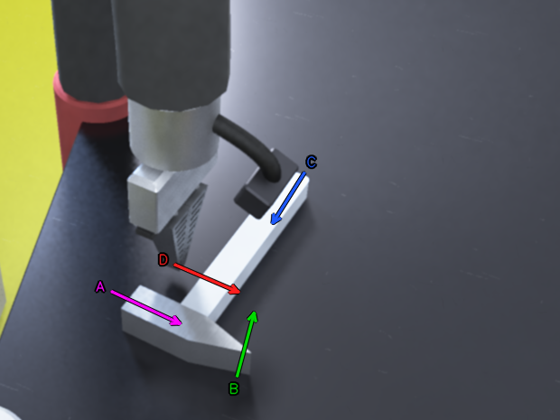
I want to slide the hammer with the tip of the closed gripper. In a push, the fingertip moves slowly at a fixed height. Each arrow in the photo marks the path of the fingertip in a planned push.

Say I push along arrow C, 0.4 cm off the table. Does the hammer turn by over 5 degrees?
No.
